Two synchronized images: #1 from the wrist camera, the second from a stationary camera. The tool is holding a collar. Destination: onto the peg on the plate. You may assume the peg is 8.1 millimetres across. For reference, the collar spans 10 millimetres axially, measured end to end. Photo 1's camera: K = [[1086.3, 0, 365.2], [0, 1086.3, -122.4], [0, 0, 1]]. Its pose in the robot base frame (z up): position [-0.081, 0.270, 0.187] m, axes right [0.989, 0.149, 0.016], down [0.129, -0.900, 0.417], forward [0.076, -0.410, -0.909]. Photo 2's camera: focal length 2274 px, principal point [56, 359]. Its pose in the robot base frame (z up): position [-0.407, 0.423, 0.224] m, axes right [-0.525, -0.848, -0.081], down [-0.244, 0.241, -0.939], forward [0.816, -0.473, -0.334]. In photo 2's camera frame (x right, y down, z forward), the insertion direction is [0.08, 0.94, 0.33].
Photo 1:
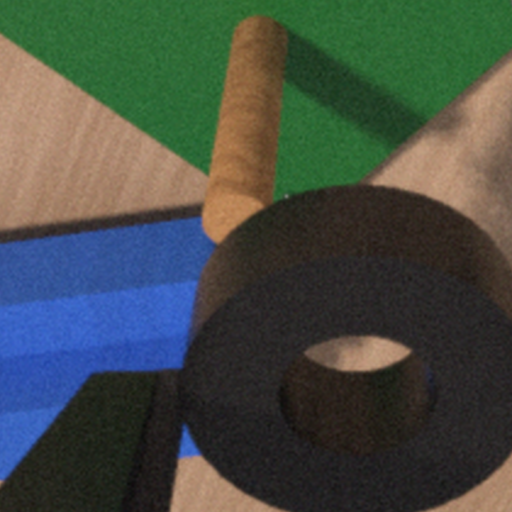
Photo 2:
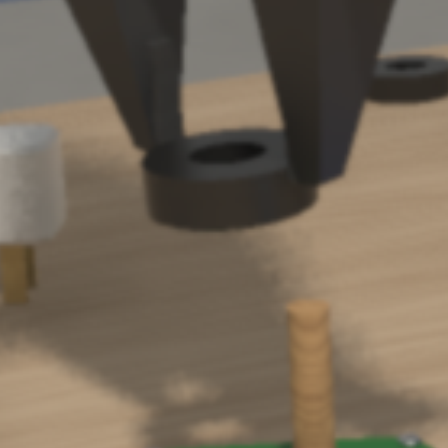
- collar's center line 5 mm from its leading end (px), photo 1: [357, 354]
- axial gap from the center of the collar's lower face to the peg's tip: 18.8 mm
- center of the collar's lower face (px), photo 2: [232, 203]
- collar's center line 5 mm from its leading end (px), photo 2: [230, 178]
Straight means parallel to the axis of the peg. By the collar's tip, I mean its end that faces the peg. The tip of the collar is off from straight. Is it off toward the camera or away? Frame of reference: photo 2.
away
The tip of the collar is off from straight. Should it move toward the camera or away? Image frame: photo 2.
toward
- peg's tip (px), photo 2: [308, 305]
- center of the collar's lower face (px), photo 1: [357, 315]
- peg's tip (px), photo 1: [236, 221]
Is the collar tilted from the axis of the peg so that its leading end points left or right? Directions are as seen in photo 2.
right
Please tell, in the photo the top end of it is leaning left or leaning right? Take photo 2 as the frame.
left
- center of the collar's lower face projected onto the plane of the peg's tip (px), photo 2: [237, 298]
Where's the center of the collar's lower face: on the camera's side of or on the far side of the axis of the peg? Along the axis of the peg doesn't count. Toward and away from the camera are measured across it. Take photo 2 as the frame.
far side
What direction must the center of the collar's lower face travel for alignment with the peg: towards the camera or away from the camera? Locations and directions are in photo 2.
towards
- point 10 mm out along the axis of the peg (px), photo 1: [227, 286]
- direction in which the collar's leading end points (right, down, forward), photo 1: [-0.02, -0.38, 0.93]
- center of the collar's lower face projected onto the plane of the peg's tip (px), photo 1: [355, 189]
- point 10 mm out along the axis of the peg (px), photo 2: [305, 255]
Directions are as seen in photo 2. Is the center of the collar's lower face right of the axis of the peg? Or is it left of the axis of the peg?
left
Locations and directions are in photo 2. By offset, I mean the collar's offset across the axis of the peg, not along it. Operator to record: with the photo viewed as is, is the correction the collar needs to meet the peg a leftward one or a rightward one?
Rightward
